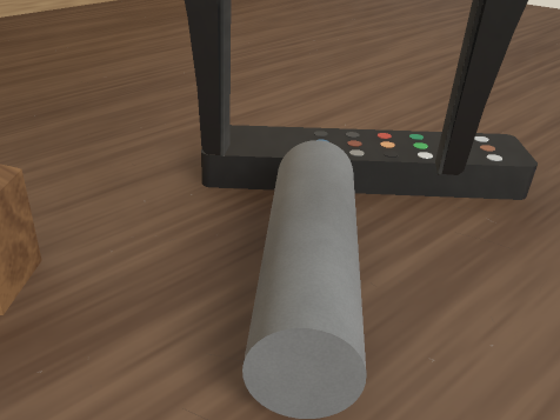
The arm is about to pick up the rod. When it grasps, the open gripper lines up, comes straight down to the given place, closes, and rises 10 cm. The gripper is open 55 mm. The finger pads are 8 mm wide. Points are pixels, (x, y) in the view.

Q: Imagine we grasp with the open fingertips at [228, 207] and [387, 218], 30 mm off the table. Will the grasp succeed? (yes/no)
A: no
